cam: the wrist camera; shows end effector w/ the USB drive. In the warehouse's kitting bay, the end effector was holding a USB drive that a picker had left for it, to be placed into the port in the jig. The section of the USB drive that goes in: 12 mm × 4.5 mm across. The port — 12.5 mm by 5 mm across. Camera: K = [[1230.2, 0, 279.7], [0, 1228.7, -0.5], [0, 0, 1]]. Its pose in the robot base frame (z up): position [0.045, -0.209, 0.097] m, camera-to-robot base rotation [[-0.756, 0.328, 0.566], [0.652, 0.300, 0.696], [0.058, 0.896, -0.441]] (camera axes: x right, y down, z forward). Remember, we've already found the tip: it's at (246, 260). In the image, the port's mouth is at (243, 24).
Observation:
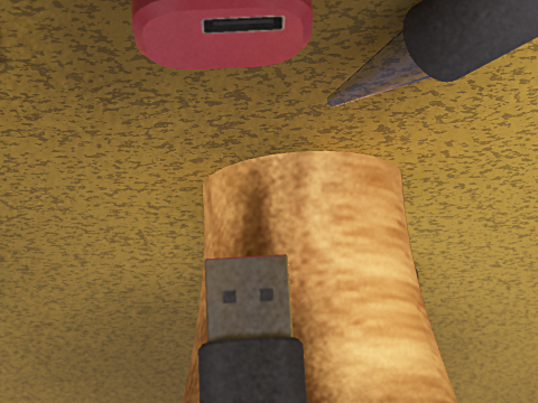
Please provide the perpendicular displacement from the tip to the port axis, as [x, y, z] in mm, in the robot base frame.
[-1.9, -0.2, 0.0]
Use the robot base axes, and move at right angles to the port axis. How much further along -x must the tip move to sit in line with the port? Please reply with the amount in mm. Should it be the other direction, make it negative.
2
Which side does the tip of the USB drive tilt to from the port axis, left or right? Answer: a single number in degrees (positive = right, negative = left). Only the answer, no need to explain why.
0
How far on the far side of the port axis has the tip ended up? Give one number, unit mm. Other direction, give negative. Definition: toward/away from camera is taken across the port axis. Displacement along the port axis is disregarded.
1
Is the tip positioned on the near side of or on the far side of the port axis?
Far side
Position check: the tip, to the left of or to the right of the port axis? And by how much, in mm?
Left, 1 mm
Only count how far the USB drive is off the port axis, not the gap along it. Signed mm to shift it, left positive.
-1 mm
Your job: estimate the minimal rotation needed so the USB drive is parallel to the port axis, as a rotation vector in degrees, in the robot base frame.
[0, 0, 0]
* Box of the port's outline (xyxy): [203, 15, 283, 32]
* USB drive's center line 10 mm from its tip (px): (249, 329)
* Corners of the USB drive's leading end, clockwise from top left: (204, 258), (287, 253), (287, 261), (205, 266)
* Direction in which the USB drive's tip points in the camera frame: [-0.06, -0.90, 0.44]
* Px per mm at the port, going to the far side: 2.7
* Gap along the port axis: 37 mm
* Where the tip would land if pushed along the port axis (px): (235, 28)
